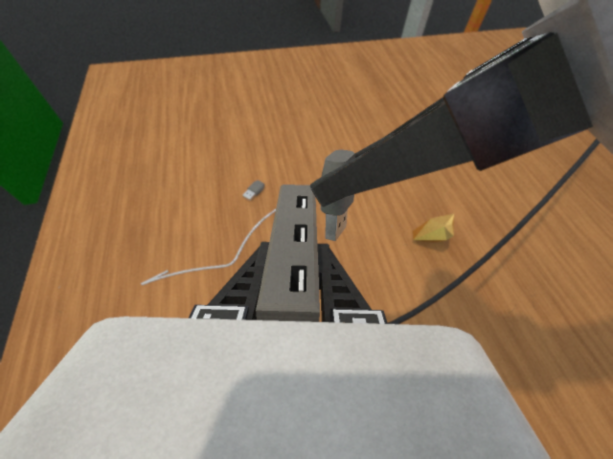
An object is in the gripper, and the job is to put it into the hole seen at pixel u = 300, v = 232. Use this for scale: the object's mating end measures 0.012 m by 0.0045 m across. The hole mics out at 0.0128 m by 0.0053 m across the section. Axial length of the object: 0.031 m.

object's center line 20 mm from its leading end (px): (338, 186)

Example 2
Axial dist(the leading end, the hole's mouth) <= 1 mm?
yes
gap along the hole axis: 0.0 cm

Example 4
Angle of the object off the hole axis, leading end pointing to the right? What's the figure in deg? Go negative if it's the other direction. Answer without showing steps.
2
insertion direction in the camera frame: [-0.03, 0.84, 0.54]
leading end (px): (335, 232)

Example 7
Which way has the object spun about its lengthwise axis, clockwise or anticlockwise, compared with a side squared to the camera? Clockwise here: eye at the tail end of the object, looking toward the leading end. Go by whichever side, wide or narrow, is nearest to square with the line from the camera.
clockwise
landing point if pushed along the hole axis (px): (335, 233)

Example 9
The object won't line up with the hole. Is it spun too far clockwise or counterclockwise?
It's spun 26° too far clockwise.

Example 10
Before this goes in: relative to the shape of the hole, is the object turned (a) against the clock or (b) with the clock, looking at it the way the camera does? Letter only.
b
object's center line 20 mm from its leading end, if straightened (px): (340, 186)
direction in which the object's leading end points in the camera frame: [0.01, 0.84, 0.53]
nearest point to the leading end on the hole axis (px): (300, 231)
